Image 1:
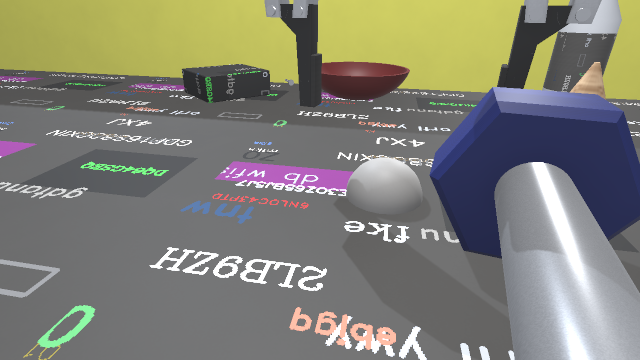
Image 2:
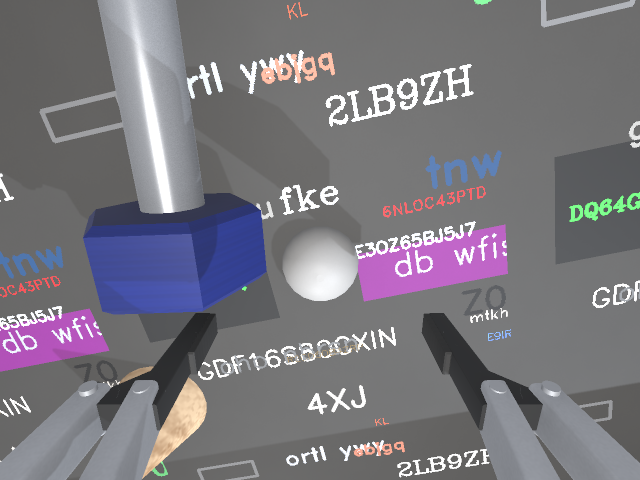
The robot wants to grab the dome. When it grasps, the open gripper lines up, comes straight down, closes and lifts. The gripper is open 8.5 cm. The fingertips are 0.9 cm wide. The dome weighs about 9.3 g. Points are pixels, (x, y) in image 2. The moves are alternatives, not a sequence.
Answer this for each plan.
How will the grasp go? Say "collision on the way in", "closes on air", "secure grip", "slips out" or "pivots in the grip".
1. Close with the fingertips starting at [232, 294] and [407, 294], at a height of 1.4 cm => slips out
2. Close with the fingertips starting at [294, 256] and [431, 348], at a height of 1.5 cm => slips out
